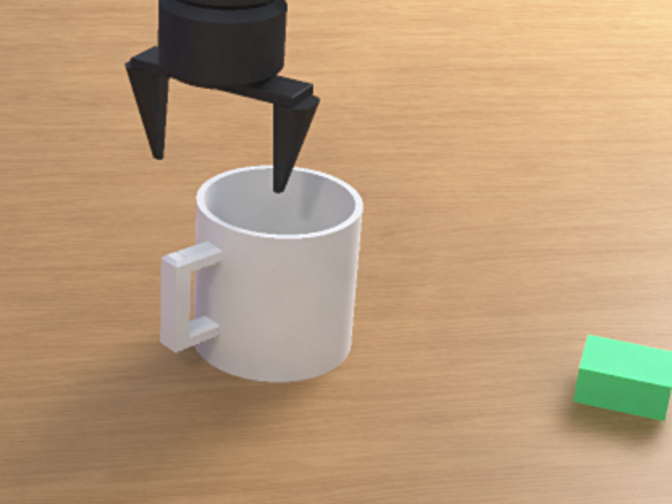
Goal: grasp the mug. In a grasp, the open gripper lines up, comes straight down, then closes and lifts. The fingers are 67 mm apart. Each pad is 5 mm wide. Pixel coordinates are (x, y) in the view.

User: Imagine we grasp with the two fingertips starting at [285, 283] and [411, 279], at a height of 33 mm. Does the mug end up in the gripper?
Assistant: Yes
